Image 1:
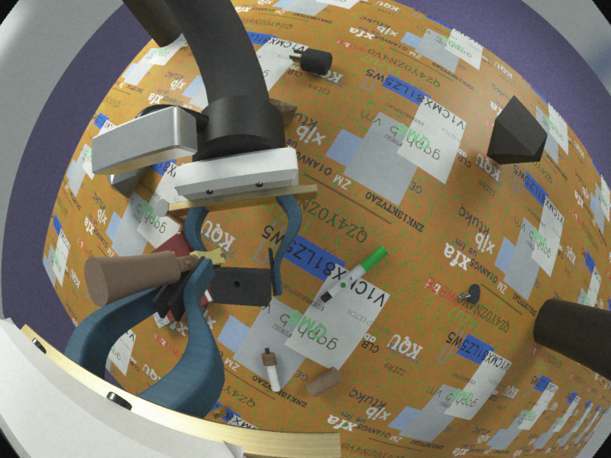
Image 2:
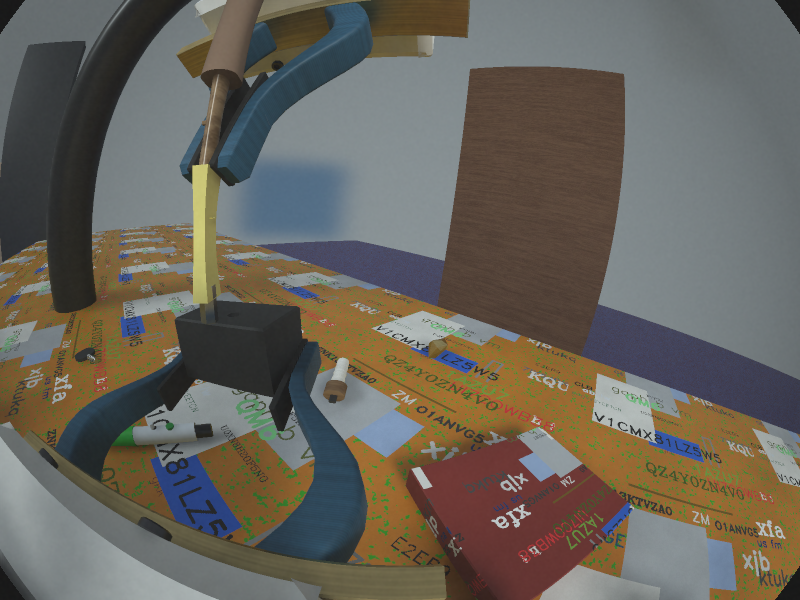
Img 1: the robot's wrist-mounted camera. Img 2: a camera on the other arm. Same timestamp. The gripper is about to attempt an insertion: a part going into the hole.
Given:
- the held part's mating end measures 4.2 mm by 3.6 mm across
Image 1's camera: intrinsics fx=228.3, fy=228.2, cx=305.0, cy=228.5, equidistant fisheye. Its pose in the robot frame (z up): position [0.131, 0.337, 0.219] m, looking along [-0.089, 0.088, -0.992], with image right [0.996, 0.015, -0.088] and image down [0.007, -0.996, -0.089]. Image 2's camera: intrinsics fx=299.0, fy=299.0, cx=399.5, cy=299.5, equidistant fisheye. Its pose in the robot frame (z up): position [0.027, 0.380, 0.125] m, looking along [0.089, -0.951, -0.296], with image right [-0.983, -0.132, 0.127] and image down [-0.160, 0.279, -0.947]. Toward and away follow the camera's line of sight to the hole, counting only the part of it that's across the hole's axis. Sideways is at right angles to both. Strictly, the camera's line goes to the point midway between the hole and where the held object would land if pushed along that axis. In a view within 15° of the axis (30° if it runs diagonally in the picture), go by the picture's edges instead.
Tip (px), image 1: (223, 255)
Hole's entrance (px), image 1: (236, 284)
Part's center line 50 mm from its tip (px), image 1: (176, 265)
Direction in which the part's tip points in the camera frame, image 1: [0.02, 0.03, 1.00]
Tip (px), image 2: (210, 321)
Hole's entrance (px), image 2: (234, 314)
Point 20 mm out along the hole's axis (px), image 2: (227, 244)
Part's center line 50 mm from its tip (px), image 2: (217, 98)
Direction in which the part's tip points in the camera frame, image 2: [-0.06, 0.97, 0.24]
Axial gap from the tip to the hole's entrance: 4.2 mm
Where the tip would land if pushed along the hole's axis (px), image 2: (213, 339)
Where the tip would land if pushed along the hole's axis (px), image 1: (225, 255)
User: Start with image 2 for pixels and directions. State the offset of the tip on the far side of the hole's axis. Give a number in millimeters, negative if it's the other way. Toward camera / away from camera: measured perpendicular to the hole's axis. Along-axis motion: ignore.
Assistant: -17.2
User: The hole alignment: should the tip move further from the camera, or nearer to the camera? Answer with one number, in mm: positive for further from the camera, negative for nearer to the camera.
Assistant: 17.2
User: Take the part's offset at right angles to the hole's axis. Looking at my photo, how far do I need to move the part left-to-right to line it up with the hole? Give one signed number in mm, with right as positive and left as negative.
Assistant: +6.6 mm
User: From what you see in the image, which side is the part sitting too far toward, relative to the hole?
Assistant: The left
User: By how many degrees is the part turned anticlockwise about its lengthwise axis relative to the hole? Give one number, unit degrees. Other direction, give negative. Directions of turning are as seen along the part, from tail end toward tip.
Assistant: 21
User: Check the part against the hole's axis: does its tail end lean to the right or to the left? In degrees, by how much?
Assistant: Right, 3°
